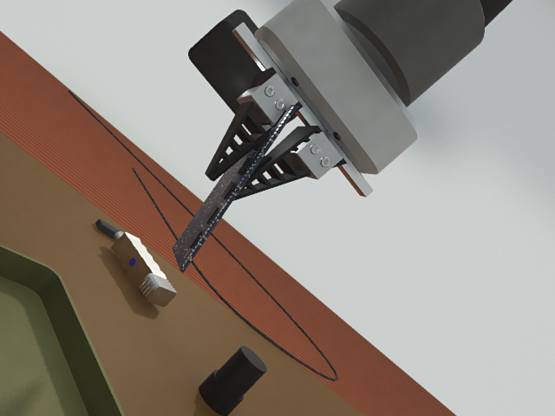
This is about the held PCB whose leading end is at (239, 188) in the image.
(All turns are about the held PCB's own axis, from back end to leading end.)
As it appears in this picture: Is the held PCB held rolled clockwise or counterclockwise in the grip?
Counterclockwise
